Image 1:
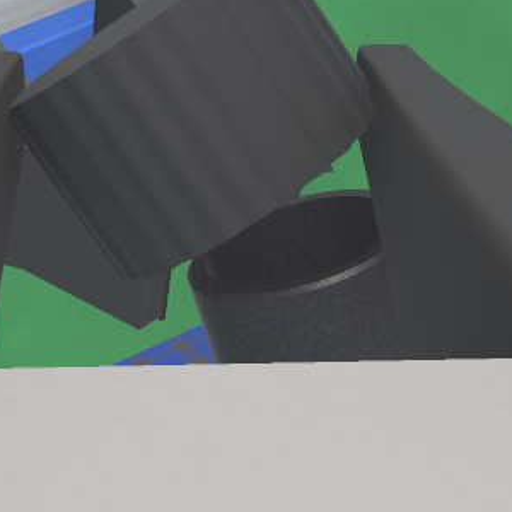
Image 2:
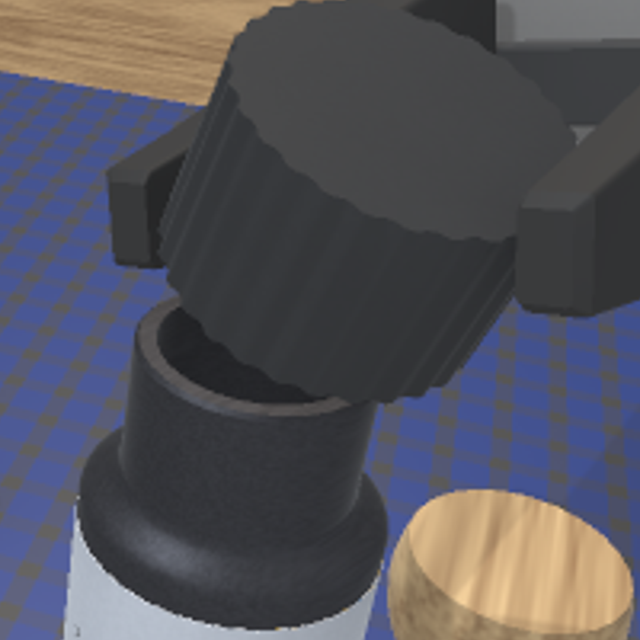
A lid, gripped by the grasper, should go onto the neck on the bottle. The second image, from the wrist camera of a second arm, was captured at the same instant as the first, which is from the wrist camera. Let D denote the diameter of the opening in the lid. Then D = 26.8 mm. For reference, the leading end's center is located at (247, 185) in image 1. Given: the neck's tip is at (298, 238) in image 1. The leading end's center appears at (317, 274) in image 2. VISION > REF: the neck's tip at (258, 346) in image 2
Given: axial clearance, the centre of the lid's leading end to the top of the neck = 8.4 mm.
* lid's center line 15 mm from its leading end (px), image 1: (164, 64)
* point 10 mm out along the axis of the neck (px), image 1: (272, 152)
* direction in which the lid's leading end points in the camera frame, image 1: [0.56, 0.82, 0.14]
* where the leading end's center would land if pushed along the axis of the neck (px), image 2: (303, 347)
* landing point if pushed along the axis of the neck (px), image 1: (270, 258)
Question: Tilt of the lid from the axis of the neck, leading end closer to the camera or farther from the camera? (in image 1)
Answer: closer
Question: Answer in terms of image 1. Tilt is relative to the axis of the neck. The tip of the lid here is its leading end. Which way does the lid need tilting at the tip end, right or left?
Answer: Left
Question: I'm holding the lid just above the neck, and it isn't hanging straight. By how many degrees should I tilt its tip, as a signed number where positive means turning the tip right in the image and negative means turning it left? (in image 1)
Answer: -17°
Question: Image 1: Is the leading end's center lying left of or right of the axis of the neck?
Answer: left
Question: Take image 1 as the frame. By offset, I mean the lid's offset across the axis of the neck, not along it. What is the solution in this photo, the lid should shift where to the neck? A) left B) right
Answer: B
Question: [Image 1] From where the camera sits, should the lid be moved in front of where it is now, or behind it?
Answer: behind
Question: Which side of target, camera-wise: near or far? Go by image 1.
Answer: Near.
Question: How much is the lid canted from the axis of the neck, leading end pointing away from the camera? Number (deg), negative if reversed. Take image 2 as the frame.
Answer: 13
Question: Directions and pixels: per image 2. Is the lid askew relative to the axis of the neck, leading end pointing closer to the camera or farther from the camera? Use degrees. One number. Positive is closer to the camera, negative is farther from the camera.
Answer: -13
